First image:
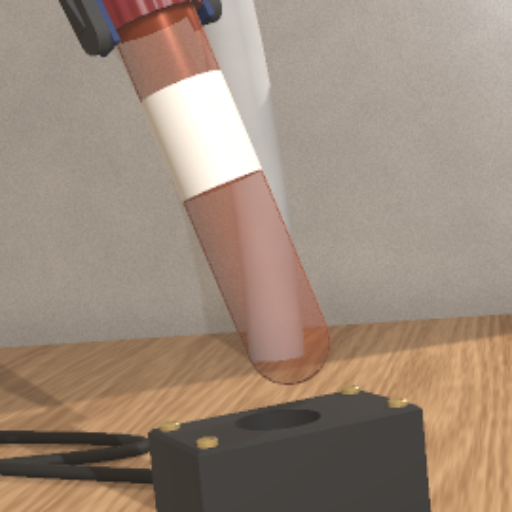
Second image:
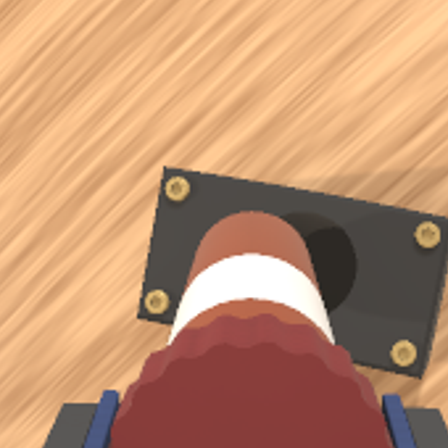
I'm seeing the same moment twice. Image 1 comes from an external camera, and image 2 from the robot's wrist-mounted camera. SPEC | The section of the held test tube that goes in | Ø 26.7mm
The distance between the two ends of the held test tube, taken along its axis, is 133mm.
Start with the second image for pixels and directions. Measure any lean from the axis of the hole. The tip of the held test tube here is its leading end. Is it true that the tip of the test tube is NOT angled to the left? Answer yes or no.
no
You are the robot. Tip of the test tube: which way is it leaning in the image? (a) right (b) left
b
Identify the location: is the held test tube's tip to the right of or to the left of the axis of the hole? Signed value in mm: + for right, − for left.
-10.6
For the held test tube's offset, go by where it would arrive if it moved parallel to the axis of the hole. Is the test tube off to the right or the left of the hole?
It's off to the left.
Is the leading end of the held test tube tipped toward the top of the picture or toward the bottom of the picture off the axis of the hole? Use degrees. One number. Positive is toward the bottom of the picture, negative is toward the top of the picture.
-12.8
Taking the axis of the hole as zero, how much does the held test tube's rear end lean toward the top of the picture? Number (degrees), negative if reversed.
-12.8
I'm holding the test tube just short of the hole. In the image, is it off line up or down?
up
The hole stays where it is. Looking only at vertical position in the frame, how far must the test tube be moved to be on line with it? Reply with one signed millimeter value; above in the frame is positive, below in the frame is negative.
-1.5 mm
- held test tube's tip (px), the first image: (304, 380)
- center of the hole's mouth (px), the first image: (277, 419)
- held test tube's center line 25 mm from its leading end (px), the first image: (273, 307)
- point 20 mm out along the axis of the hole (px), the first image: (271, 355)
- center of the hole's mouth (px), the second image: (302, 265)
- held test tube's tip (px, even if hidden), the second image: (252, 258)
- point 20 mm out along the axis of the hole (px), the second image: (288, 263)
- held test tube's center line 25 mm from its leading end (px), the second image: (252, 279)
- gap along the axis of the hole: 10.3 mm
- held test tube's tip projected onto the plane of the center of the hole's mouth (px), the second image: (261, 259)
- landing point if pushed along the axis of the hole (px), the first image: (307, 412)
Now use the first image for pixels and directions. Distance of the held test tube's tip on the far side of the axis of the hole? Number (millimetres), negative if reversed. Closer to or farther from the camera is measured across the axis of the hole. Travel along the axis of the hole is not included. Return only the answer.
5.1
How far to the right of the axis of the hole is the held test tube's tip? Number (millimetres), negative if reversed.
9.4
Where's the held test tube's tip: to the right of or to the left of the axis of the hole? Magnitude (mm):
9.4 mm right
